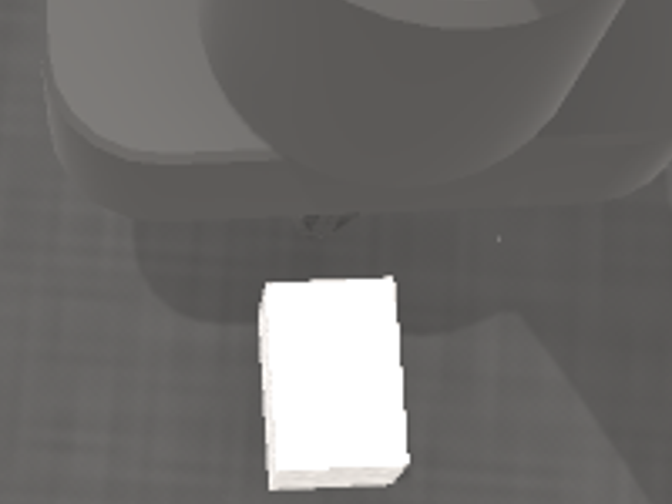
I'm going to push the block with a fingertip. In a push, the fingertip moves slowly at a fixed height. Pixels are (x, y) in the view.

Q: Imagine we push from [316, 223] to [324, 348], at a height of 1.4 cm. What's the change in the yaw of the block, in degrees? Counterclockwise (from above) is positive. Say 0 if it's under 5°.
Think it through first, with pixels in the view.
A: In the view, it goes mostly down.
The center of mass is at [330, 386].
The push's line passes through the center of mass.
Pushing down, through the center of mass, slides it with almost no turn.
Answer: 0
